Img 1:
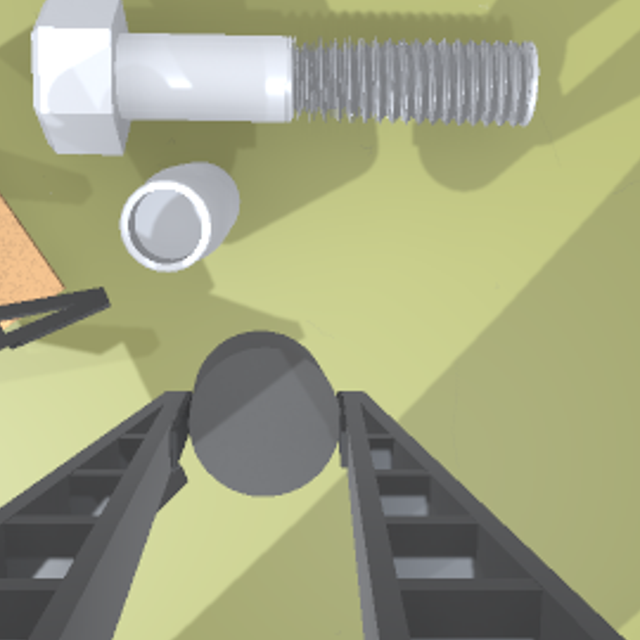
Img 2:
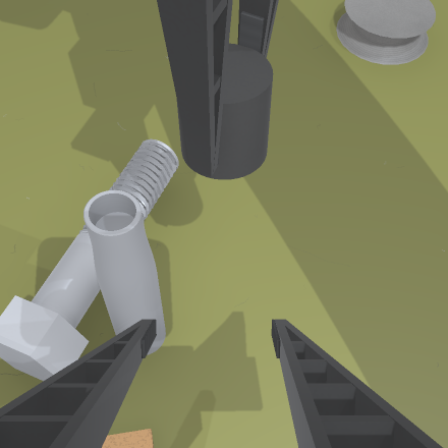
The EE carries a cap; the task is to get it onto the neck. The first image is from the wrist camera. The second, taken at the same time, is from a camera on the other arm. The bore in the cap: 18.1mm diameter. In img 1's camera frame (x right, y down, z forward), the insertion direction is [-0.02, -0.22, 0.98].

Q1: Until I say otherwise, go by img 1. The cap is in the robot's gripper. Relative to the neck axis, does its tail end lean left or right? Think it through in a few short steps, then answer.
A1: Leading end at [260, 396]
20 mm back along its center line: [264, 419]
If it were straight, that would be at [257, 427]
The difference has a component of 7.5 px right
At about 6.68 px/mm, that's 7.5 / 6.68 = 1.1 mm
Its tail end leans asin(1.1 / 20) = 3° that way, so its leading end points left
Answer: right
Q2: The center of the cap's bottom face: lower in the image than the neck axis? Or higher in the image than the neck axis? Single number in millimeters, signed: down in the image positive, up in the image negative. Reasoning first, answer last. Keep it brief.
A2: Leading end at [260, 396], neck at [165, 226]
Gap along the axis ≈ 19.8 mm
Pushed straight on, it lands at [262, 372]
Its miss has a component of 145.7 px down in the image
Scale that way ≈ 5.42 px/mm
Offset = 145.7 / 5.42 = 26.9 mm
Answer: 26.9
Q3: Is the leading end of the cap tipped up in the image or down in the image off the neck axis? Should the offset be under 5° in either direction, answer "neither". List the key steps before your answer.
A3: Leading end at [260, 396]
20 mm back along its center line: [264, 419]
If it were straight, that would be at [257, 427]
The difference has a component of 7.9 px up in the image
At about 6.46 px/mm, that's 7.9 / 6.46 = 1.2 mm
Its tail end leans asin(1.2 / 20) = 3° that way, so its leading end points down in the image
Answer: neither
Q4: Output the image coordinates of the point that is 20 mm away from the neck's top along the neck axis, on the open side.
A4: [152, 236]
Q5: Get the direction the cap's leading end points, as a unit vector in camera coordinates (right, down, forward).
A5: [-0.08, -0.15, 0.99]
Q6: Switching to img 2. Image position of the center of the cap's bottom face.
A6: [224, 149]
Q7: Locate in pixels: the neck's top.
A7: [112, 211]
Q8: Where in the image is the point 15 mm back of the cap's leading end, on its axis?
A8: [224, 100]
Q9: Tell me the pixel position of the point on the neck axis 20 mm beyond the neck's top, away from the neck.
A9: [100, 162]
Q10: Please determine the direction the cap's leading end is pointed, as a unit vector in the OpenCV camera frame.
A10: [-0.01, 0.53, 0.85]
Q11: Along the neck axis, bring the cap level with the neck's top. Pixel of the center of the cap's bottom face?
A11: [222, 198]
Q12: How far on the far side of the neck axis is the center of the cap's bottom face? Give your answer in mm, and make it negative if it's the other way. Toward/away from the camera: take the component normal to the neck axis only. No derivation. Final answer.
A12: 1.7
